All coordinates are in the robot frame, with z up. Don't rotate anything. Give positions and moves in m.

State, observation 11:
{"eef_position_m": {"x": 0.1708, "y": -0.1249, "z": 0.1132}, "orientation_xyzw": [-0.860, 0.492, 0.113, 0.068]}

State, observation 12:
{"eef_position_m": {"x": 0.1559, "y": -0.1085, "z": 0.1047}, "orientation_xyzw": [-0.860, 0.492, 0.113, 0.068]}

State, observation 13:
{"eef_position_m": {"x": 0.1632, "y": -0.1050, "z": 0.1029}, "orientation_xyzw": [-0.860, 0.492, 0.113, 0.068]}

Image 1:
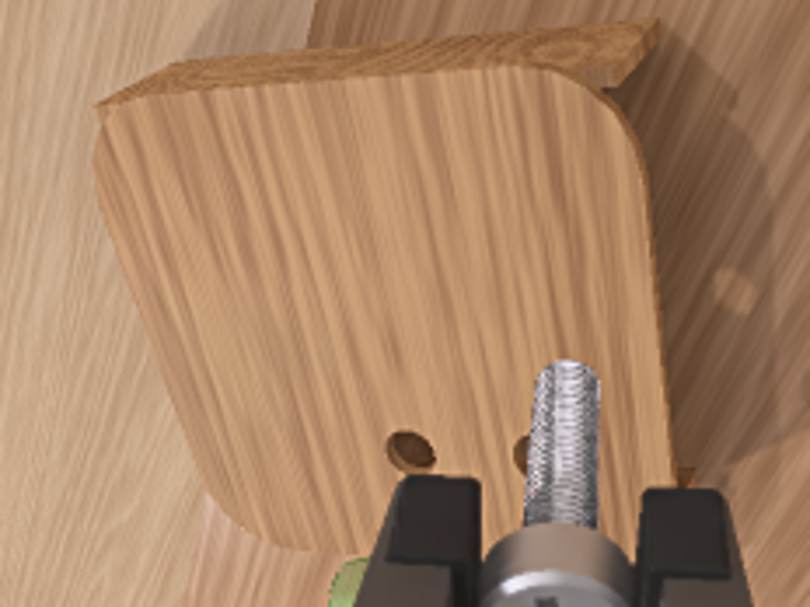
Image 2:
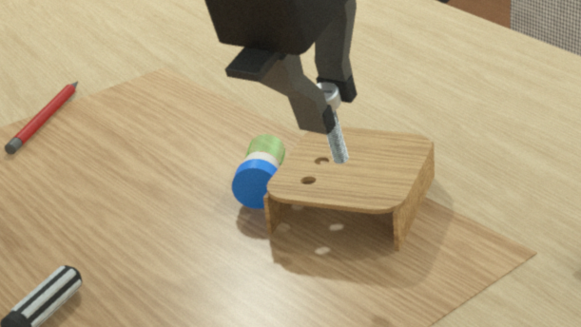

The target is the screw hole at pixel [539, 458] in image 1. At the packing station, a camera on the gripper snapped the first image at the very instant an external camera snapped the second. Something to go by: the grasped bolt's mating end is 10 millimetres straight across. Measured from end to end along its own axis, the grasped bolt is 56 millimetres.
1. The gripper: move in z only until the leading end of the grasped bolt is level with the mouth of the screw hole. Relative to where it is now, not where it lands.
{"x": 0.0000, "y": 0.0000, "z": -0.0313}

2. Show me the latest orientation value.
[-0.860, 0.492, 0.113, 0.068]
